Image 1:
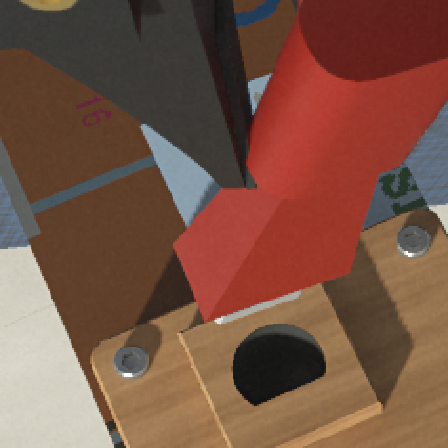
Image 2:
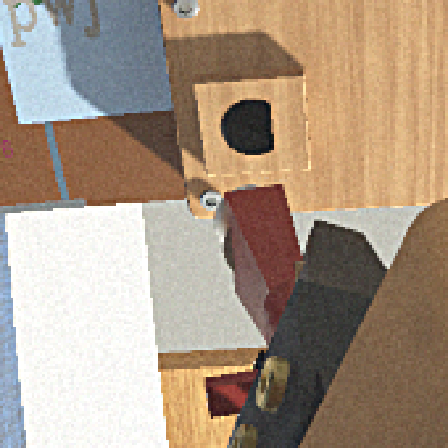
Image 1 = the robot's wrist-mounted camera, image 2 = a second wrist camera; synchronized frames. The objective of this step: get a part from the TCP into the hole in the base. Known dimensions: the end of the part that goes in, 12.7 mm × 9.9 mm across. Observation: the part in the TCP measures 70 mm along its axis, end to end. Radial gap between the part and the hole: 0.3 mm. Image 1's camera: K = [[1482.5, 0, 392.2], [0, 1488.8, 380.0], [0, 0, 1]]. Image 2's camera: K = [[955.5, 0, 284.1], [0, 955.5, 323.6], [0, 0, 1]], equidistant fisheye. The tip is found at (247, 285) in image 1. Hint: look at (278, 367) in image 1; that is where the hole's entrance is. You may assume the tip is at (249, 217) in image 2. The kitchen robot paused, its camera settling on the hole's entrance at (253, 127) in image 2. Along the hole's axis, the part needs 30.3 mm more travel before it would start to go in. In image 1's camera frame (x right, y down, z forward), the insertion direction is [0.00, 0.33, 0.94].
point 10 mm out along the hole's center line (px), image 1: (273, 341)
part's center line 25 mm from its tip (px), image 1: (287, 214)
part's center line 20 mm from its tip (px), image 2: (268, 262)
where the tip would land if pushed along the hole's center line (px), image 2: (252, 134)
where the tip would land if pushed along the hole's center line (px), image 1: (267, 370)
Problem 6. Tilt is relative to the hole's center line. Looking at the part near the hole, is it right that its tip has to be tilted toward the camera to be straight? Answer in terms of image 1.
Yes
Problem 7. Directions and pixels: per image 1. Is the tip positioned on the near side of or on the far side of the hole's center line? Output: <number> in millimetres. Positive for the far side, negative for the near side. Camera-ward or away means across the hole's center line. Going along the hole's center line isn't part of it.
-0.1
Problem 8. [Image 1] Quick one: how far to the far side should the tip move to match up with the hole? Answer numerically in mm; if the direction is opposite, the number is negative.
0.1
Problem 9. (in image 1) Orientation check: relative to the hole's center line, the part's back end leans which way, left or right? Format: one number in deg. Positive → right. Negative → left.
14
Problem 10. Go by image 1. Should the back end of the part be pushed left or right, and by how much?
Left, 14°
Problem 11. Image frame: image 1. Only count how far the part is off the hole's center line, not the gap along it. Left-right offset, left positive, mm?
1.7 mm
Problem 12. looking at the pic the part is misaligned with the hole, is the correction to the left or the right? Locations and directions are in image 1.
to the right
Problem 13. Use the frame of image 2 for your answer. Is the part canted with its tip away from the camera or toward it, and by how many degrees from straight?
Tip away from the camera, 13°
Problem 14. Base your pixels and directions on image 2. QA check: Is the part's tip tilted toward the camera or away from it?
The tip is tilted 13° away from the camera.
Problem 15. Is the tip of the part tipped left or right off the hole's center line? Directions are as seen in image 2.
left
